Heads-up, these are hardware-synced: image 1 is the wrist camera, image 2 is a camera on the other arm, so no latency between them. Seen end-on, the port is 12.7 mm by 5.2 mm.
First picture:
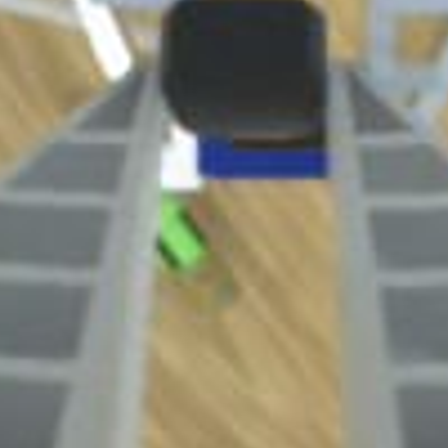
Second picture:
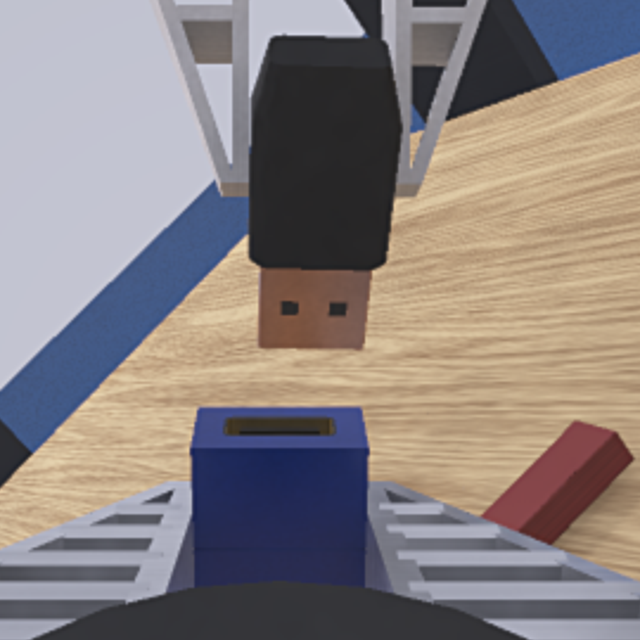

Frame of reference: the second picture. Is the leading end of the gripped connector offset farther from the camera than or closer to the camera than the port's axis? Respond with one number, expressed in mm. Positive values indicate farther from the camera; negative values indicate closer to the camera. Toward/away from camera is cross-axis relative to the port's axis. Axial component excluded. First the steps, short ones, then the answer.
Tip at (310, 338), port at (279, 426)
Gap along the axis ≈ 11.7 mm
Pushed straight in, it lands at (308, 433)
Its miss has a component of 7.0 px closer to the camera
Scale that way ≈ 3.26 px/mm
Offset = 7.0 / 3.26 = 2.1 mm
=> -2.1
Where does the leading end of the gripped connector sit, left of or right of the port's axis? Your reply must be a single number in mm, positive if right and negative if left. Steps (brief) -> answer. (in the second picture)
Tip at (310, 338), port at (279, 426)
Gap along the axis ≈ 11.7 mm
Pushed straight in, it lands at (308, 433)
Its miss has a component of 29.3 px right
Scale that way ≈ 8.39 px/mm
Offset = 29.3 / 8.39 = 3.5 mm
=> 3.5
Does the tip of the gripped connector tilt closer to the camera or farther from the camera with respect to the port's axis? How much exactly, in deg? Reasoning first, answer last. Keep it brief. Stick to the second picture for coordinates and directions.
If it were straight, the gripped connector would be seen about 72° from end-on
It's seen about 53° from end-on
Its rear end leans 72 - 53 = 19° closer to the camera, so its tip points farther from the camera
=> farther, 19 degrees
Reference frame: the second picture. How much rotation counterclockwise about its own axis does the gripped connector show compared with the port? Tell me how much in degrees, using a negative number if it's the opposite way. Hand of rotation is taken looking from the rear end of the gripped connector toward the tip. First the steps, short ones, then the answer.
Across its tip, its midline runs from (257, 337) to (362, 339)
Matched to the port, that would run from (257, 336) to (362, 340)
So it's rolled about 1° counterclockwise
=> 1
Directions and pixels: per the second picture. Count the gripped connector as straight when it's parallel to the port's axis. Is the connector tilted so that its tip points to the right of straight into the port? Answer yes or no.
no
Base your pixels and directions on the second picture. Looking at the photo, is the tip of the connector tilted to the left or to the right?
To the left.
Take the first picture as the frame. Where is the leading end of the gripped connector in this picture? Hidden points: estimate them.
(253, 118)
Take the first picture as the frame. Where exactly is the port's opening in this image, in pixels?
(283, 125)
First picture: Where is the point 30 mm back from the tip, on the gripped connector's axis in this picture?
(242, 43)
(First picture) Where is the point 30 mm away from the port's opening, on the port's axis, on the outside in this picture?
(290, 163)
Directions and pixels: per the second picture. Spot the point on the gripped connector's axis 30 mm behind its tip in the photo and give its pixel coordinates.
(327, 84)
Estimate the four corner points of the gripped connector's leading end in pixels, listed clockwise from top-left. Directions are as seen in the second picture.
(257, 325), (361, 328), (364, 351), (257, 349)
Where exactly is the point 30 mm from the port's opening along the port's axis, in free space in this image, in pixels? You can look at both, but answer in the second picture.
(279, 172)
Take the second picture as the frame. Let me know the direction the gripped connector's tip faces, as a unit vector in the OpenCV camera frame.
[-0.04, 0.75, 0.66]
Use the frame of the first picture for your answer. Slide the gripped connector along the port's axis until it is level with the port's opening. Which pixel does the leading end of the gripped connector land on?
(254, 106)
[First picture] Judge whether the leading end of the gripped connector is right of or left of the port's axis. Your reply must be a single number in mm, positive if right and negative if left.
-3.4
